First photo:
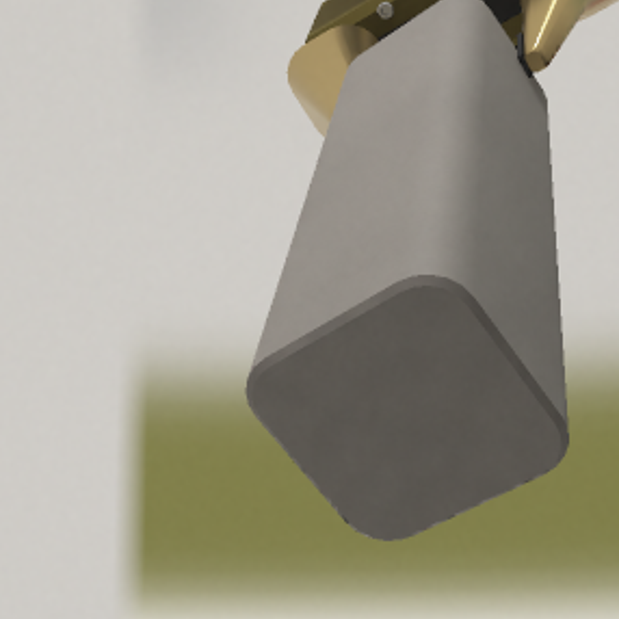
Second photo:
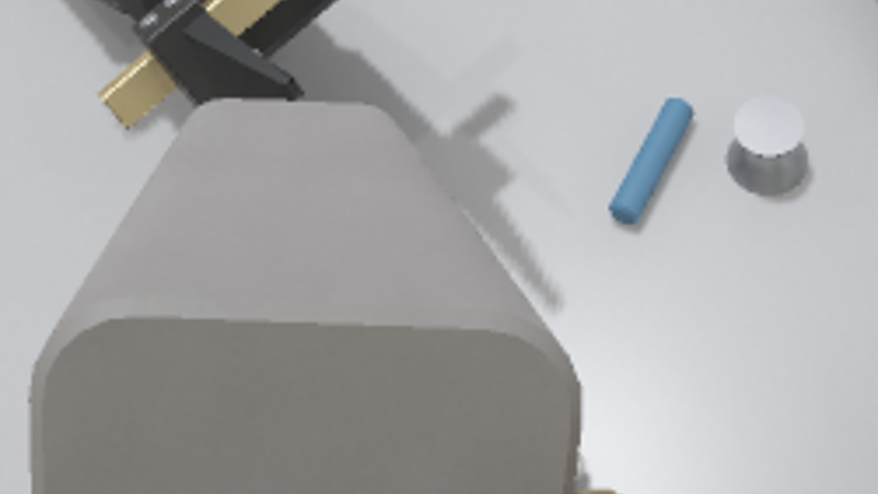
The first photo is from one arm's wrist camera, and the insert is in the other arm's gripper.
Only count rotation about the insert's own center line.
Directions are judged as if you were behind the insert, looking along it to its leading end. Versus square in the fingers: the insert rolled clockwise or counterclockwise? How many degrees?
Clockwise, 4 degrees
